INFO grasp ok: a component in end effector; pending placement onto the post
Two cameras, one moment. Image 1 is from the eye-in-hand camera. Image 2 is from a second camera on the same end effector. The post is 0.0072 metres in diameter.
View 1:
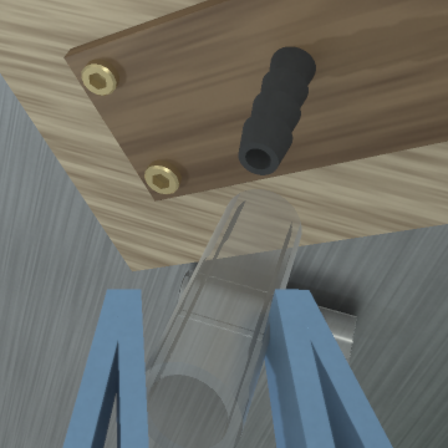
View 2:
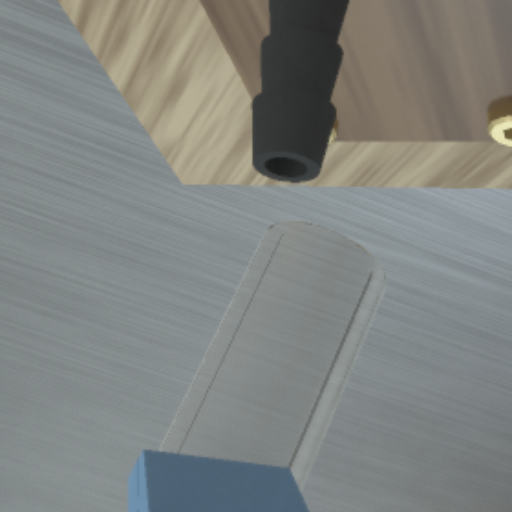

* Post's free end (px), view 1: (258, 159)
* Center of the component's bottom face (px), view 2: (325, 258)
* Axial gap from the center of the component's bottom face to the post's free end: 8 mm
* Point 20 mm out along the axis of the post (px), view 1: (218, 264)
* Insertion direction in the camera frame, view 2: [0.22, -0.85, 0.47]
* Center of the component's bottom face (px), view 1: (262, 224)
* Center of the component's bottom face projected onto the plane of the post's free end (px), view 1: (276, 182)
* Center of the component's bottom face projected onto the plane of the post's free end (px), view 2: (335, 163)
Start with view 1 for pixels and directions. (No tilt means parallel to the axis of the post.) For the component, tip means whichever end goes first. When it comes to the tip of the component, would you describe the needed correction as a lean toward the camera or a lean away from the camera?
Toward
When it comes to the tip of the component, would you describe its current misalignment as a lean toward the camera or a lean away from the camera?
Away
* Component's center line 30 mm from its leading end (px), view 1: (206, 365)
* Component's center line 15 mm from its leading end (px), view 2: (249, 424)
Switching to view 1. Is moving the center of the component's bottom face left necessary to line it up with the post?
Yes
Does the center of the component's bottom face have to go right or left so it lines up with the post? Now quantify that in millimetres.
Left, 3 mm
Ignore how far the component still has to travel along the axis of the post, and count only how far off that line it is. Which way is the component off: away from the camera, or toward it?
away
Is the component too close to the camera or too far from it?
Too far
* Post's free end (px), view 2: (286, 167)
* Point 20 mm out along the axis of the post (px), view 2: (255, 399)
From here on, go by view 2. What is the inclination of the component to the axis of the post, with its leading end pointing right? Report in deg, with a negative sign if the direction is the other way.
15
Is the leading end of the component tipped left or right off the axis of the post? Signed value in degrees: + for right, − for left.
15
